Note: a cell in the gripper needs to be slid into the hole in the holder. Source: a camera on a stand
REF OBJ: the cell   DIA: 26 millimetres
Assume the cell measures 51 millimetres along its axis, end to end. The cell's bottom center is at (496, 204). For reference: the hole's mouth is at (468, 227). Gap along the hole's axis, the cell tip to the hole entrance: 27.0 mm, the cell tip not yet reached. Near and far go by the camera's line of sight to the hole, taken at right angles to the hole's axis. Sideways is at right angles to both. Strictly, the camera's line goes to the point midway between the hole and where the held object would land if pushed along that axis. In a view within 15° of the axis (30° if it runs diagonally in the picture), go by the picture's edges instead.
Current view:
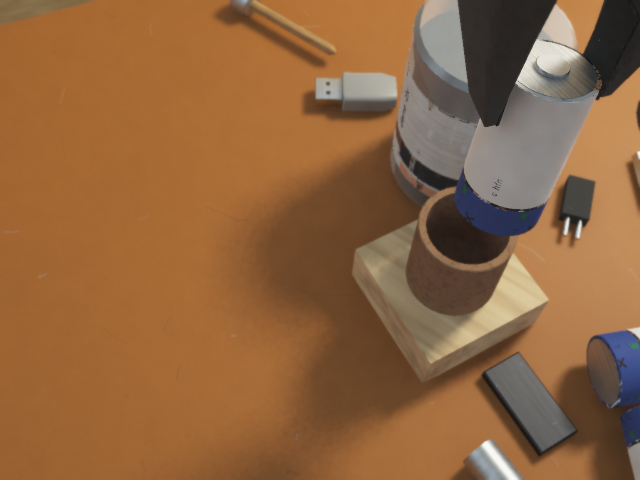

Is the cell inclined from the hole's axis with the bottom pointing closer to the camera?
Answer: Yes

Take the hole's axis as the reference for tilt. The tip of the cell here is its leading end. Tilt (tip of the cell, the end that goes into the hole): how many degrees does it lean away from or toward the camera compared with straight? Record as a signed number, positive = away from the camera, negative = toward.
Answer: -12°

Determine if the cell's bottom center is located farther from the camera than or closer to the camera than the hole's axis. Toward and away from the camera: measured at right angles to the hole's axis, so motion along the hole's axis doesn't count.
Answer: Closer
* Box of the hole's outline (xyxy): [426, 192, 510, 264]
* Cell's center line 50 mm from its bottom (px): (551, 68)
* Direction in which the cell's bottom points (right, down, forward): [-0.12, 0.66, 0.75]
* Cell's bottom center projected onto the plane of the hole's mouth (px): (478, 248)
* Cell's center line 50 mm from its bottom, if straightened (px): (541, 95)
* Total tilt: 12°
